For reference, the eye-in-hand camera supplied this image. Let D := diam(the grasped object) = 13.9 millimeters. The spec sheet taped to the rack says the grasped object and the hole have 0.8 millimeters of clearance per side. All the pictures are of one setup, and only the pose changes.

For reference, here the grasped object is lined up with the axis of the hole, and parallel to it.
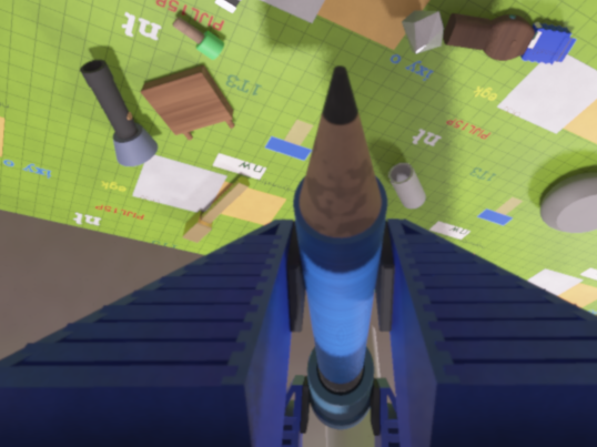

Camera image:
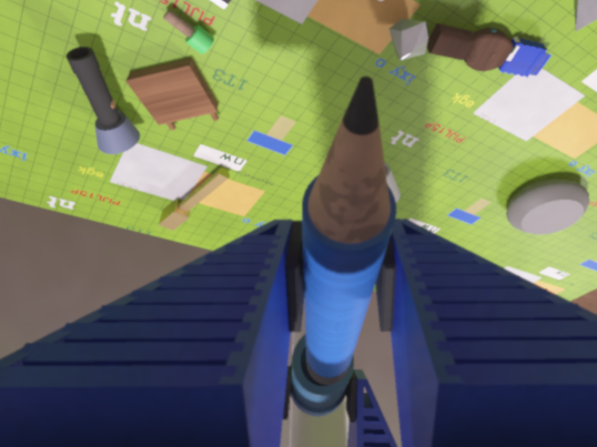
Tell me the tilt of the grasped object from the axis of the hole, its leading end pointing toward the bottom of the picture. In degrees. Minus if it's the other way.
0
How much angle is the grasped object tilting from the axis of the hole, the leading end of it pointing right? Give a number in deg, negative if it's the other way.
2
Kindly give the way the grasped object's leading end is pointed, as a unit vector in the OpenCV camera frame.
[-0.06, 0.63, 0.78]

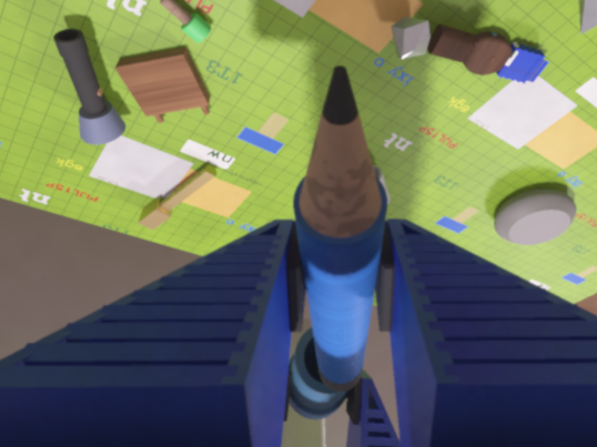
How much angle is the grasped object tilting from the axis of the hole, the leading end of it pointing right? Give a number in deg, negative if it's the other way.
8
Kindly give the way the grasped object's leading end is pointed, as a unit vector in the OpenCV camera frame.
[0.00, 0.65, 0.76]

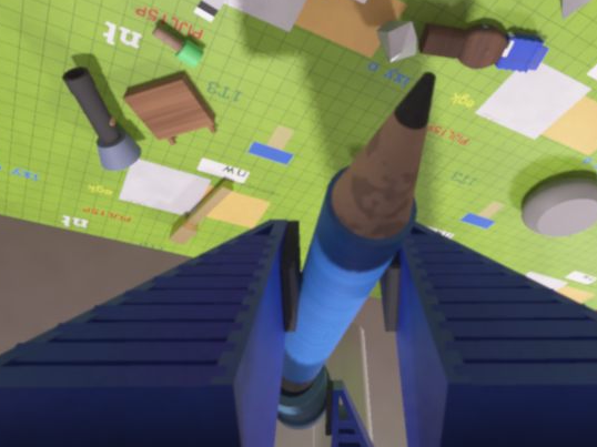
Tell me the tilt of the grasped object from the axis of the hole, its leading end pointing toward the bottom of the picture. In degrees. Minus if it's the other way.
0
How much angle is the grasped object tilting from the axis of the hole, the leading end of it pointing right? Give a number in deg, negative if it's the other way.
-11
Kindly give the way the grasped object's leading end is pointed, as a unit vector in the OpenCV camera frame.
[-0.19, 0.64, 0.74]

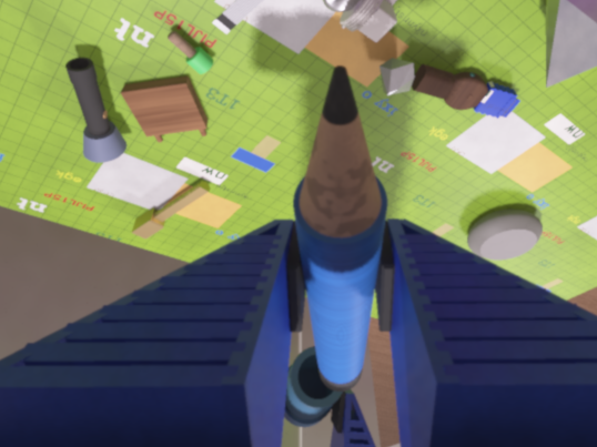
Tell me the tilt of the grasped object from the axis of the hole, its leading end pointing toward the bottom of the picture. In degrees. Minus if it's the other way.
0
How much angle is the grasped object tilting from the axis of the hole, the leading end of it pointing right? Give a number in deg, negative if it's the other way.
11
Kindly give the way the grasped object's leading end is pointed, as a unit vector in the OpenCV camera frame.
[0.00, 0.65, 0.76]
